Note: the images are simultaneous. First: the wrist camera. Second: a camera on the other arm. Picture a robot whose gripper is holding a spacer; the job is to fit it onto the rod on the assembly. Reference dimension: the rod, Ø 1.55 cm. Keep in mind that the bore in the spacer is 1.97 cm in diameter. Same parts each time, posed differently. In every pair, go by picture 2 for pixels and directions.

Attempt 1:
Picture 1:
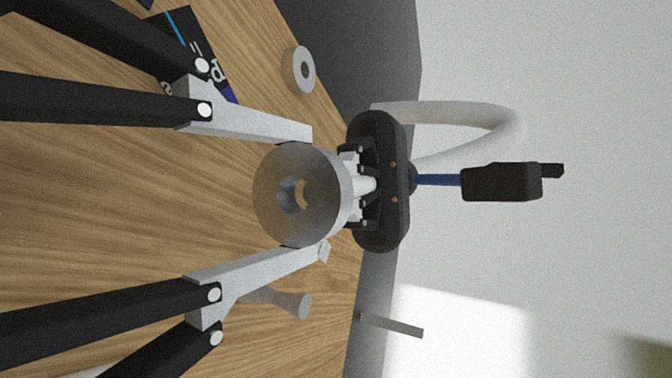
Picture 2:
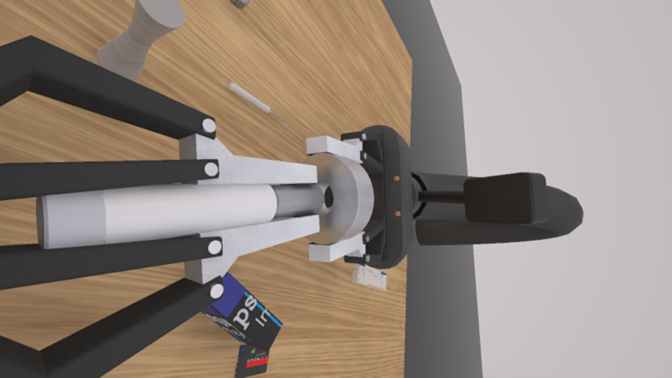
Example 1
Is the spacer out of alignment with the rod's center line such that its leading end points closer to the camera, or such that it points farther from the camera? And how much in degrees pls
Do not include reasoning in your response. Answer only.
closer, 1°
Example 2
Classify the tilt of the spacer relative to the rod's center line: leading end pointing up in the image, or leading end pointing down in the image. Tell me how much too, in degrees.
up, 2°
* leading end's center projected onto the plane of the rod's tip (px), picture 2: (316, 198)

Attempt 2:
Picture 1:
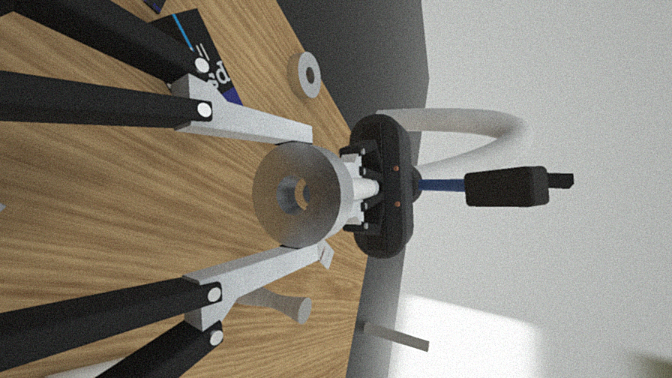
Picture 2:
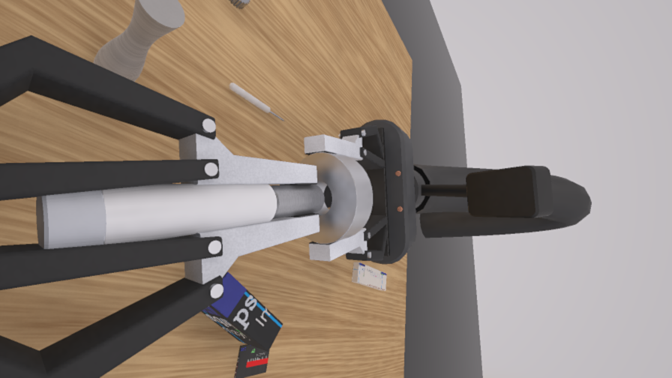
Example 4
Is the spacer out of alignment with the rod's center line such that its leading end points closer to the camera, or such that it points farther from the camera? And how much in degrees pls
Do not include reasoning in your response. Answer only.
0°
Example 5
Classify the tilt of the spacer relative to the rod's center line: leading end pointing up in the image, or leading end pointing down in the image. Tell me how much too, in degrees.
0°
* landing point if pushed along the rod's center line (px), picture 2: (315, 198)
